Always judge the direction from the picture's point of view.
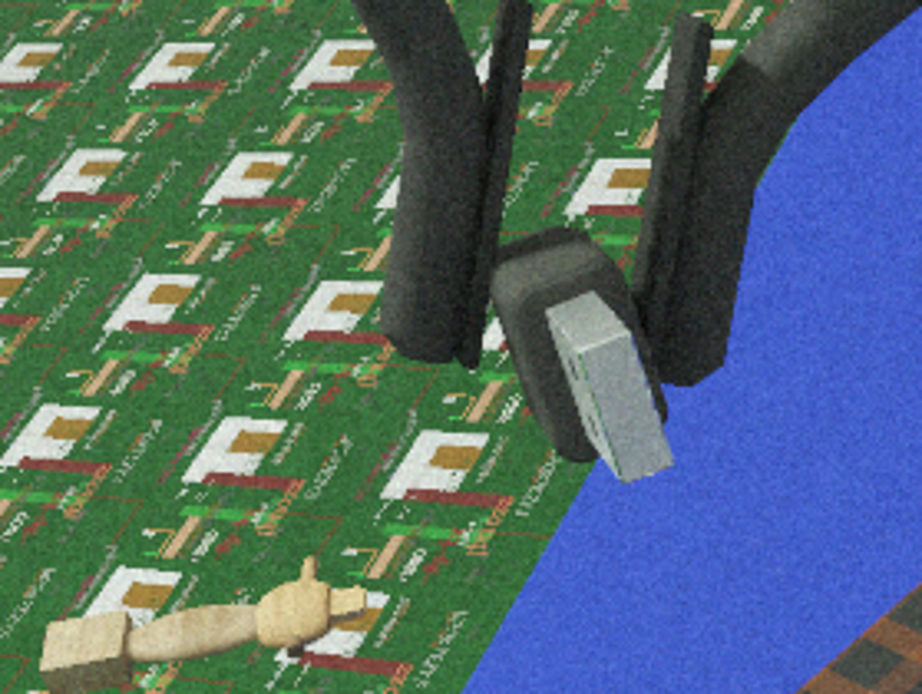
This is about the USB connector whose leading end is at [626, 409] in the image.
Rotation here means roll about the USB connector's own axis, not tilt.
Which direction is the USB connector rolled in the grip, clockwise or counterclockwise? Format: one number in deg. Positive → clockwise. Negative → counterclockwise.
-28
